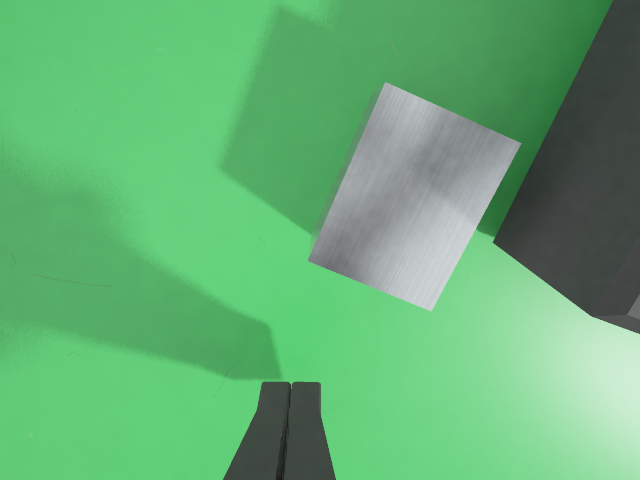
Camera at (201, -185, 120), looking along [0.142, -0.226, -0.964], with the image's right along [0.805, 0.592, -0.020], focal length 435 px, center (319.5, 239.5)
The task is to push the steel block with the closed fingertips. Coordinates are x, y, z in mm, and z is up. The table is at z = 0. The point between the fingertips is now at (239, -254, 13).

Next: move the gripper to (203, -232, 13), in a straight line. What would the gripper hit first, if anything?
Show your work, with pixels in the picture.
Path of the gripper's tip: (292, 403) to (227, 274)
Height above the table: 13 mm to 13 mm
Nothing is in the way.
Answer: Nothing

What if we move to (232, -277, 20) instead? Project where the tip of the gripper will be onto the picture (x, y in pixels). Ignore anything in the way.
(223, 462)

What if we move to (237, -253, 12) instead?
(288, 397)

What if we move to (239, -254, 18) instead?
(290, 414)
